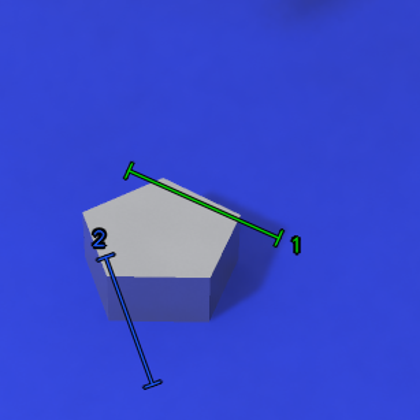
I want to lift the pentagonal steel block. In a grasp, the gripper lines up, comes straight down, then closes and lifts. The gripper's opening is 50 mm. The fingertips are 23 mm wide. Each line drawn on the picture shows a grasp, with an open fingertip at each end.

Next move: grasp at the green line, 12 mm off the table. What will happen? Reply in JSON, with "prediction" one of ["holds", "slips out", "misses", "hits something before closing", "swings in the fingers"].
{"prediction": "holds"}
